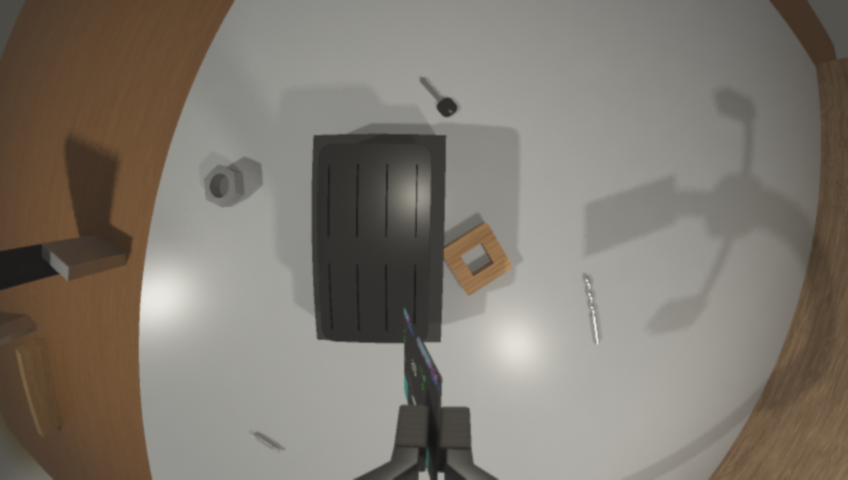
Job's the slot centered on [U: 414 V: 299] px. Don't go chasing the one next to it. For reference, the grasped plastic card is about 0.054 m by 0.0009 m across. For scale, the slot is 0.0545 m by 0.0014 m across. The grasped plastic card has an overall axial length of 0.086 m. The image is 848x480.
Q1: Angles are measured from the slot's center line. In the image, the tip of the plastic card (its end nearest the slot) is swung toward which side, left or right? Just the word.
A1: left

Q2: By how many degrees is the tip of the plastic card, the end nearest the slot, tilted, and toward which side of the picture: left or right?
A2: 7.7° to the left

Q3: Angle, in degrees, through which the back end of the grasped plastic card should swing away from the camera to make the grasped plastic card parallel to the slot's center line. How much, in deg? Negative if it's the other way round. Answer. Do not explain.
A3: 2.2

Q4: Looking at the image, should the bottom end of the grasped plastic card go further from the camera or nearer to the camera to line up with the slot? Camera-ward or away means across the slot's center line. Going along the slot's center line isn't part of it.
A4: Nearer

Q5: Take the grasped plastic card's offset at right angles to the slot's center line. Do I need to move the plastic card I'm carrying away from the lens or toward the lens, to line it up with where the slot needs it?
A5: I need to move it toward the lens.

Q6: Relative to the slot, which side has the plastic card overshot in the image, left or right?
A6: Left

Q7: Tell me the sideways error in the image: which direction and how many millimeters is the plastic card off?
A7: Left, 8.2 mm

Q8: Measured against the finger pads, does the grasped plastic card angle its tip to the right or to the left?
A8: Left

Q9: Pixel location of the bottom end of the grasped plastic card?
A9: [404, 351]

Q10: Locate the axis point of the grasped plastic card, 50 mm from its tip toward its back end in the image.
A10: [419, 394]

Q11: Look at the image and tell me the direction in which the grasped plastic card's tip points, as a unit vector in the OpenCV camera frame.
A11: [-0.19, -0.07, 0.98]

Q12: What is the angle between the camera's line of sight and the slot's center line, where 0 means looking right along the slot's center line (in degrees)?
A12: 16.7 degrees

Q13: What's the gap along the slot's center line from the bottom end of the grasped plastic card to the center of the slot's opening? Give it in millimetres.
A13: Hard to tell at this size: roughly 60 to 87 mm. A closer look would settle it.

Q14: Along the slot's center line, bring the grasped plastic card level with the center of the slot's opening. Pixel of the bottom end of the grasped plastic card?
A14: [404, 311]

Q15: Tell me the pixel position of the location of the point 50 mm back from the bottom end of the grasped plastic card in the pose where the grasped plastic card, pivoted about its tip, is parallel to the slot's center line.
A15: [404, 399]

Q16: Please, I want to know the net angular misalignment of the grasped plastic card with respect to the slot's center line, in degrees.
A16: 8.0 degrees
